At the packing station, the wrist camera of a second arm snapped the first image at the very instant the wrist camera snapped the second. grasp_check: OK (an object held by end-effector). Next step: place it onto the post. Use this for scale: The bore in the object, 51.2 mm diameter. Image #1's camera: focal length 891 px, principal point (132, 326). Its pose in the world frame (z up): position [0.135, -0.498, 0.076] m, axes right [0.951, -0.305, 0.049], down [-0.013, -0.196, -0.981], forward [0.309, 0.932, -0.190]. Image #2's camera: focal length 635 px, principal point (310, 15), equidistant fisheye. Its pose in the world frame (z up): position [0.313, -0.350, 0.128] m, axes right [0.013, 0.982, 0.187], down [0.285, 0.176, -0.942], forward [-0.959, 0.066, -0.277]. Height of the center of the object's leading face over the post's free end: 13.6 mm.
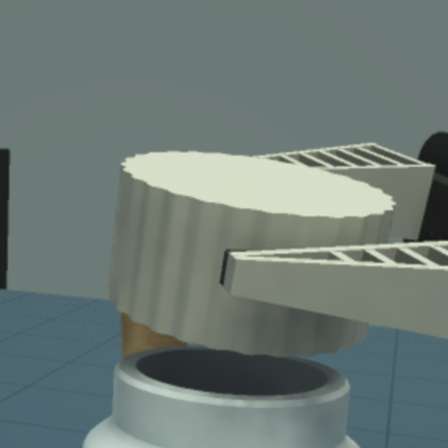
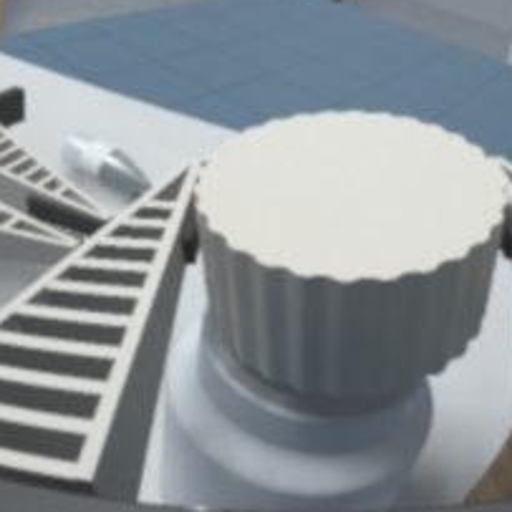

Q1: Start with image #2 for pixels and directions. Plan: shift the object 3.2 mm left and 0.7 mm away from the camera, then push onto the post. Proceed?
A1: Not yet. Swing the object's top 10° right and 3° away from the camera, pivoting on its leading end. Then make that move, and push it straight on.
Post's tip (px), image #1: (231, 369)
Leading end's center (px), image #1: (235, 304)
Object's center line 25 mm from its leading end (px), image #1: (255, 190)
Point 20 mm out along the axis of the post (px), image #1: (237, 277)
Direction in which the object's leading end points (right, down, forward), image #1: [-0.12, 0.93, 0.36]
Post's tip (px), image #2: (319, 331)
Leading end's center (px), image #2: (347, 291)
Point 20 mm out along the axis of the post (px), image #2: (339, 261)
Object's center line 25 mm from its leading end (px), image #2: (351, 188)
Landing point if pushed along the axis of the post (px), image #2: (333, 337)
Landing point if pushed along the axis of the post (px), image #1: (231, 366)
